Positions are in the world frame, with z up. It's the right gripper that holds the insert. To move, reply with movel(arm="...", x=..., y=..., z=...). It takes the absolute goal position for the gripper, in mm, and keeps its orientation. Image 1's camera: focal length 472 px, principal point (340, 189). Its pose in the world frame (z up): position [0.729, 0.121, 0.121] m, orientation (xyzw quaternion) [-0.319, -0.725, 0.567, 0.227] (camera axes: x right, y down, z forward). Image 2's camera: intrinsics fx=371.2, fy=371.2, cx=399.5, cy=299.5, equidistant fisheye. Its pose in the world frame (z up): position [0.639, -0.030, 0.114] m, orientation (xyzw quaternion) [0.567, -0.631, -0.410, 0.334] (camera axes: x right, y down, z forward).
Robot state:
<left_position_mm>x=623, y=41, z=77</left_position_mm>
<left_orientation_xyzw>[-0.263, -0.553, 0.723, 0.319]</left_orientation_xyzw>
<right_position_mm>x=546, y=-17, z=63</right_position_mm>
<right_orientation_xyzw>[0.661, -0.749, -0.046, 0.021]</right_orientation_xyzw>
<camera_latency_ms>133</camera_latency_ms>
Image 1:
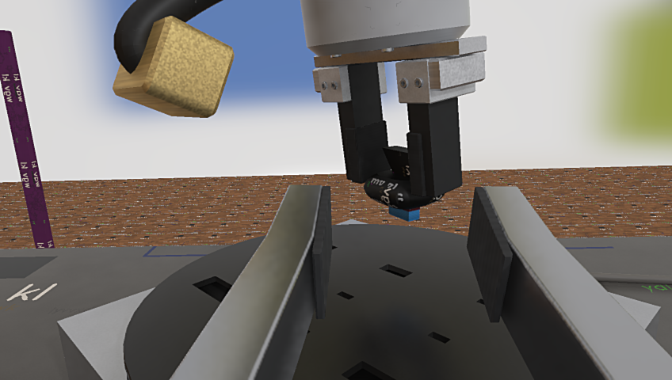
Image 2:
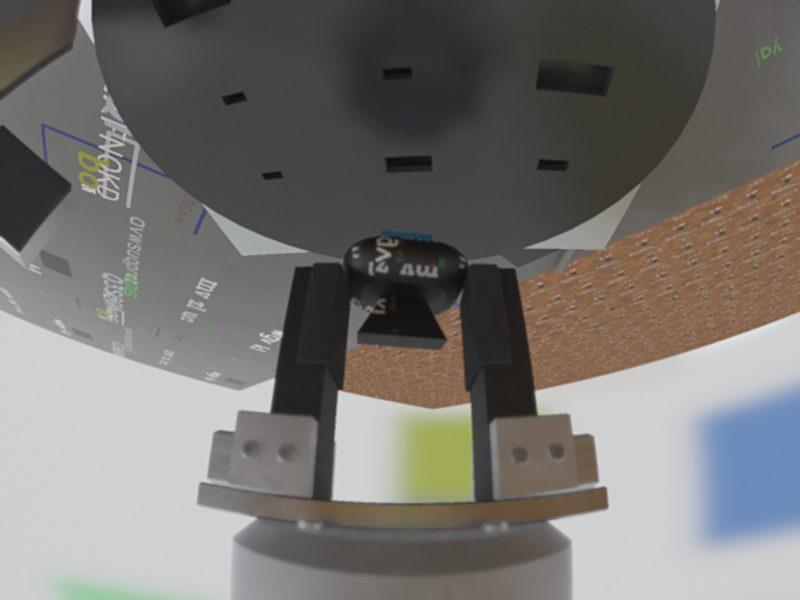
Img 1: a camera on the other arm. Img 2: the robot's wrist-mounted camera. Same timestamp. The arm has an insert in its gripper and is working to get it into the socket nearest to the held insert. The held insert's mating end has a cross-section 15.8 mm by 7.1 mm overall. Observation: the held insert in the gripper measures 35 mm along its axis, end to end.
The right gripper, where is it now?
x=546, y=-17, z=63

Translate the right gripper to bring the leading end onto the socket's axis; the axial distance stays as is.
movel(arm="right", x=552, y=-18, z=63)
